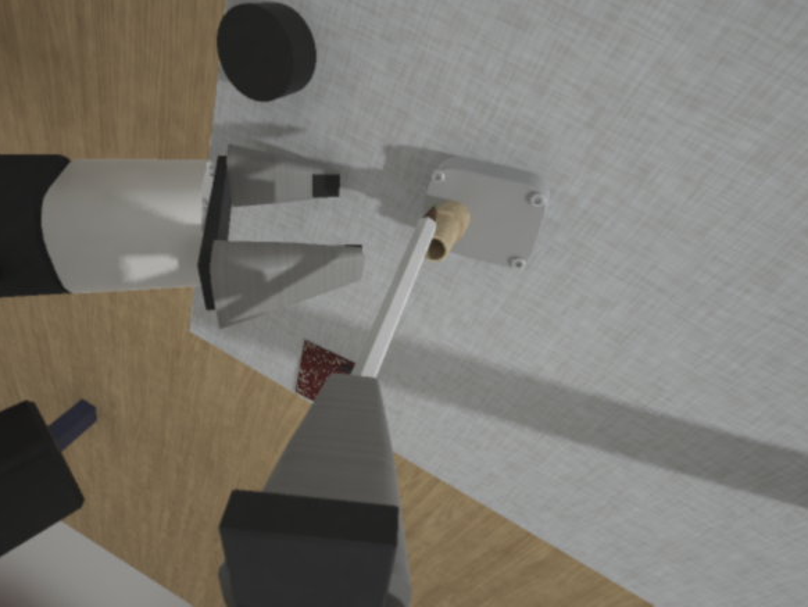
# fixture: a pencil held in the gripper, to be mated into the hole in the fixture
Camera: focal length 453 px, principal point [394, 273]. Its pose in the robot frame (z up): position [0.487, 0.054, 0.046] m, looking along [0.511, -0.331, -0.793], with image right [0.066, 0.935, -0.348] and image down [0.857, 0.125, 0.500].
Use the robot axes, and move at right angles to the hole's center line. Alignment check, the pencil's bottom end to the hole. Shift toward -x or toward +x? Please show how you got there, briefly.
Move to the right ≈ -0.2 mm, along [0.07, 1.00, 0.00]
Move toward the bottom of the picture ≈ 22.1 mm, along [1.00, -0.07, 0.00]
x: -0.2 × 0.07 + 22.1 × 1.0 = 22.1 mm
Answer: +x

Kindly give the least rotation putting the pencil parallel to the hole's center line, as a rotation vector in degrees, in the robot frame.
[-1, -19, 0]

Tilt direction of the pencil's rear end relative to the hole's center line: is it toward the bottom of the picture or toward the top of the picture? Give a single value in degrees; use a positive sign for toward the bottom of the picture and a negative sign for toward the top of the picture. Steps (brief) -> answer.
Leading end at [436, 204]
50 mm back along its center line: [397, 294]
If it were straight, that would be at [395, 259]
The difference has a component of 38.8 px toward the bottom of the picture
At about 2.4 px/mm, that's 38.8 / 2.4 = 16.2 mm
Its rear end leans asin(16.2 / 50) = 19° that way, so its leading end points toward the top of the picture
Answer: 19

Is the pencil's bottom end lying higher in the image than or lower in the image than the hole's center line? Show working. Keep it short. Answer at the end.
Leading end at [436, 204], hole at [433, 249]
Gap along the axis ≈ 0.3 mm
Pushed straight in, it lands at [436, 203]
Its miss has a component of 45.3 px toward the top of the picture
Scale that way ≈ 2.05 px/mm
Offset = 45.3 / 2.05 = 22.1 mm
Answer: higher

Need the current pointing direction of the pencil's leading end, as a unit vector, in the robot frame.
[-0.32, 0.02, -0.95]

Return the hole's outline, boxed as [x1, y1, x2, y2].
[421, 237, 445, 259]

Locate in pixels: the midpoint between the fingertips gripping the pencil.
[352, 406]

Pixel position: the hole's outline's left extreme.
[421, 246]

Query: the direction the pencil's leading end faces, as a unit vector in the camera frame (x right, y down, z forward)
[0.33, -0.75, 0.58]

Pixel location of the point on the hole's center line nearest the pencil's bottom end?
[433, 249]
